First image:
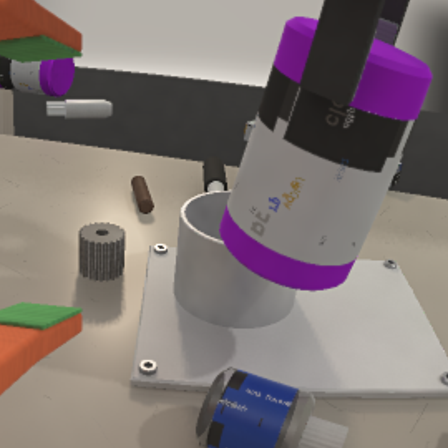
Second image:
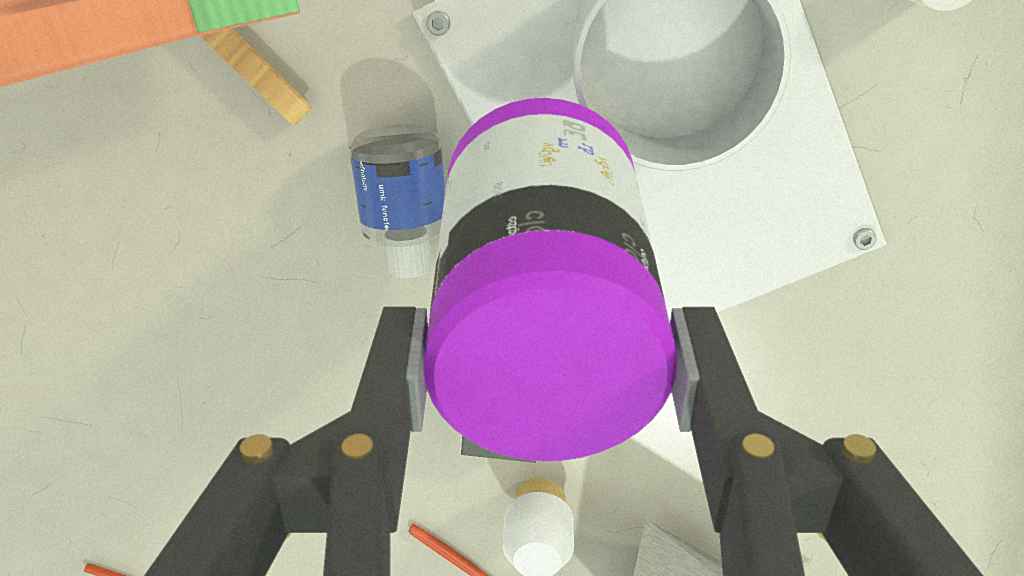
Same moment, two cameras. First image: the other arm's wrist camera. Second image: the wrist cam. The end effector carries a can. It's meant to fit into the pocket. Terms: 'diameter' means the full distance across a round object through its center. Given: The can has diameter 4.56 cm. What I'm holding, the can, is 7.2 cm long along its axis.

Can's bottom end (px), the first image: (283, 251)
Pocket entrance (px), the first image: (245, 216)
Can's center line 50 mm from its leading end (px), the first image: (337, 111)
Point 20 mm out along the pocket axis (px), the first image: (251, 168)
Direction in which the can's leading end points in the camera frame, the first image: [-0.21, 0.87, 0.44]
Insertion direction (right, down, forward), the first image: [-0.02, 0.92, 0.39]
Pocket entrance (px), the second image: (681, 67)
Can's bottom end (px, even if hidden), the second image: (540, 181)
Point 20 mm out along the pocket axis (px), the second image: (692, 86)
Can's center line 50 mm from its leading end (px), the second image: (546, 305)
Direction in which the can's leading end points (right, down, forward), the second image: [0.00, -0.60, 0.80]
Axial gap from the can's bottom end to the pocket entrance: 7.7 mm
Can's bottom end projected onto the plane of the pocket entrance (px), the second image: (541, 171)
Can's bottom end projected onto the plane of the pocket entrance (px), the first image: (279, 272)
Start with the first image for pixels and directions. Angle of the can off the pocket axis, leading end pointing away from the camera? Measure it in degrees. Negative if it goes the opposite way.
+0.4
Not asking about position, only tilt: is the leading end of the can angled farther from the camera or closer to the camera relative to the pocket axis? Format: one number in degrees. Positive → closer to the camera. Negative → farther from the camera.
-0.4
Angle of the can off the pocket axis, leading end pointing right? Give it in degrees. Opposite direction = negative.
-11.5
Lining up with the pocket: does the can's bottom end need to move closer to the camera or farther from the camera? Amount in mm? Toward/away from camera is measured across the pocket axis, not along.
Farther, 39.3 mm
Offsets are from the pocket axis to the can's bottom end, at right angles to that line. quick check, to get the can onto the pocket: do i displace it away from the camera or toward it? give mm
away from the camera, 39.3 mm
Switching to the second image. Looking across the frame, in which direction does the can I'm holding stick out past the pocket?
To the left.
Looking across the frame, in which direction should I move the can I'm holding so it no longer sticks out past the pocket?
To the right.
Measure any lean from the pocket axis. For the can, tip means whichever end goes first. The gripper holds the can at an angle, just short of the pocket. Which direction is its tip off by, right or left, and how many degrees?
Left, 3.0 degrees
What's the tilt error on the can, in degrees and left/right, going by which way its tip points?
3.0° left
